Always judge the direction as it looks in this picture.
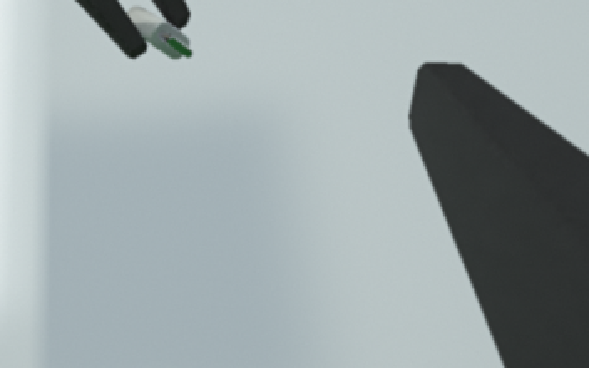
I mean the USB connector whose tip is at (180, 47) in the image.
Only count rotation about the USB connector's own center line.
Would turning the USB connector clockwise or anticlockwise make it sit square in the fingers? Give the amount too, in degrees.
24.3 degrees clockwise
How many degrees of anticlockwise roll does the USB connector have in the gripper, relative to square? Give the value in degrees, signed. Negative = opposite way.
24.3
